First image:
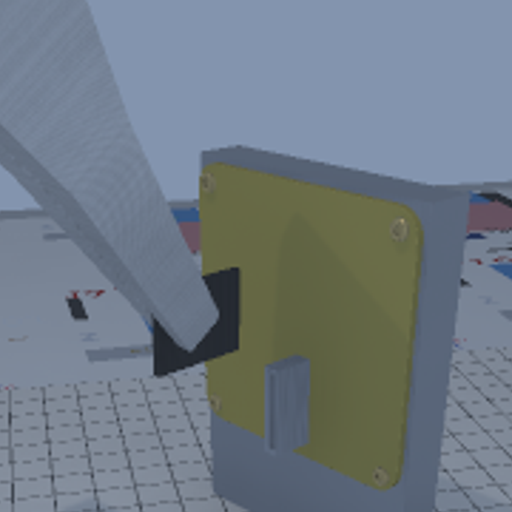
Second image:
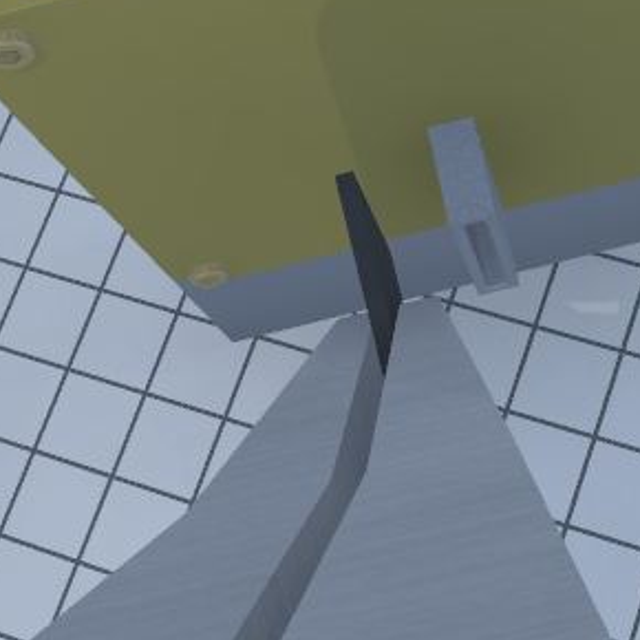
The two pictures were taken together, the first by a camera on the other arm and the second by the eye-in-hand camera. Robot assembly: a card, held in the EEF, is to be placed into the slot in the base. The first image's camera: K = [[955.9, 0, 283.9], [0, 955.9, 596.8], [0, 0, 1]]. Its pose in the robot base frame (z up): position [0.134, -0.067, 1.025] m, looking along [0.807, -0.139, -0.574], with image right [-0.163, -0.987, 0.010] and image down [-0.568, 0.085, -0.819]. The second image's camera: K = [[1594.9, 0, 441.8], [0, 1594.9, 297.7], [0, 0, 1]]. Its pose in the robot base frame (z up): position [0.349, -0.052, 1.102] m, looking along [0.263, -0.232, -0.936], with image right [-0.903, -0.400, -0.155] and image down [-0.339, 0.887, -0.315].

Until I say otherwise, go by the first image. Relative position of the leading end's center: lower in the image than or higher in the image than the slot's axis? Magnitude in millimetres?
31.4 mm higher
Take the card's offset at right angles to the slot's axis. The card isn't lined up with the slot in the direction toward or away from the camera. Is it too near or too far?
Too near
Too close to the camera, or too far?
Too close.
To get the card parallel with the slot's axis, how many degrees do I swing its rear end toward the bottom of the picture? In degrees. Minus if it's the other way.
-1
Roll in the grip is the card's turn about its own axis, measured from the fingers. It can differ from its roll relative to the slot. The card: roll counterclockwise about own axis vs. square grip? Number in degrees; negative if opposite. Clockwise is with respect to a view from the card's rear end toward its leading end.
0
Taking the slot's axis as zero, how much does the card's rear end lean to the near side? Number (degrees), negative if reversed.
2
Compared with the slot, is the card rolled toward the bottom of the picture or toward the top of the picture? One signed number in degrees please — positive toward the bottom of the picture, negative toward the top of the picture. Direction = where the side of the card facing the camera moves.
1
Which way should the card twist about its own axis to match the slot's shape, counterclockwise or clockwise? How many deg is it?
1 degree counterclockwise
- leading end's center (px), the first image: (237, 309)
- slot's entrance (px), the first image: (270, 412)
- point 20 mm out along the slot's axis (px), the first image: (221, 431)
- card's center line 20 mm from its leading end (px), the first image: (187, 324)
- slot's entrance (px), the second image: (486, 257)
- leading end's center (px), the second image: (363, 214)
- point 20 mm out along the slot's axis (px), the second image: (518, 398)
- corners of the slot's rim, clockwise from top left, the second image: (463, 226), (484, 221), (507, 284), (488, 289)
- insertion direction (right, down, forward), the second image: [-0.20, -0.92, 0.34]
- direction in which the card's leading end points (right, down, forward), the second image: [-0.24, -0.90, 0.36]
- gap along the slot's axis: 2.6 mm
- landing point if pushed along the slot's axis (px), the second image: (359, 194)
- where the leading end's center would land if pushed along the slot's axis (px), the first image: (244, 307)
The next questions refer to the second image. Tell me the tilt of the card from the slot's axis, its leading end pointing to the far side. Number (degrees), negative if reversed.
1
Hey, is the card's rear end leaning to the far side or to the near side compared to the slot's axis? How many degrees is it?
1 degree to the near side
